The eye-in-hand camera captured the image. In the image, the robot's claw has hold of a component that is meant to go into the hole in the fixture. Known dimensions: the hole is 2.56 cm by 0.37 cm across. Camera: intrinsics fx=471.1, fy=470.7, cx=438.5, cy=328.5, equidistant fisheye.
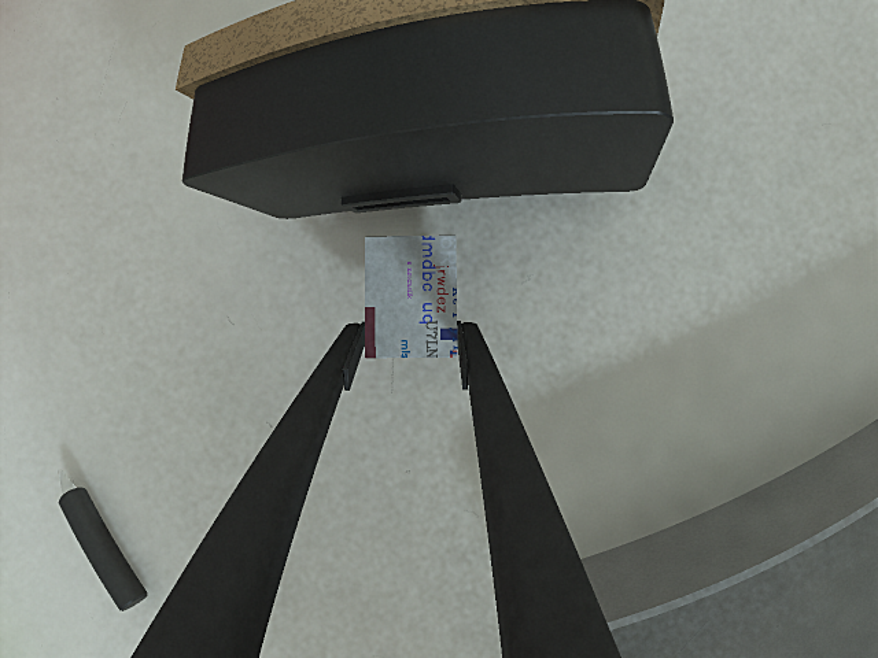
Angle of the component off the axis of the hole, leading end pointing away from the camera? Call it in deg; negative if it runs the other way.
0
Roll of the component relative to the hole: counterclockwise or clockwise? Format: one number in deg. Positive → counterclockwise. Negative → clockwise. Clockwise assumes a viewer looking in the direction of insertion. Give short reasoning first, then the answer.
Across its leading end, its midline runs from (365, 237) to (455, 236)
Matched to the hole, that would run from (369, 239) to (454, 233)
So it's rolled about 17° clockwise
Final answer: -17
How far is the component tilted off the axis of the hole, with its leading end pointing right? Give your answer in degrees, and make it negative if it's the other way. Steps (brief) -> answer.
Leading end at (410, 236)
30 mm back along its center line: (411, 350)
If it were straight, that would be at (411, 350)
The difference has a component of 0.0 px right
At about 3.84 px/mm, that's 0.0 / 3.84 = 0.0 mm
Its rear end leans asin(0.0 / 30) = 0° that way
Final answer: 0
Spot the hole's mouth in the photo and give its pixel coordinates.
(400, 204)
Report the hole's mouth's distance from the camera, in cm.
12.4 cm
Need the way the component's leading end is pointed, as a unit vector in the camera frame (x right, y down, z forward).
[-0.01, -1.00, 0.01]
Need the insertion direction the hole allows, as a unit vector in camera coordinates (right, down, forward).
[-0.01, -1.00, 0.01]
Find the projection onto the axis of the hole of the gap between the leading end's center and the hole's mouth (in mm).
7.9 mm
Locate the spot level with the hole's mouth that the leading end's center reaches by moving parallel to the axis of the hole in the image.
(410, 207)
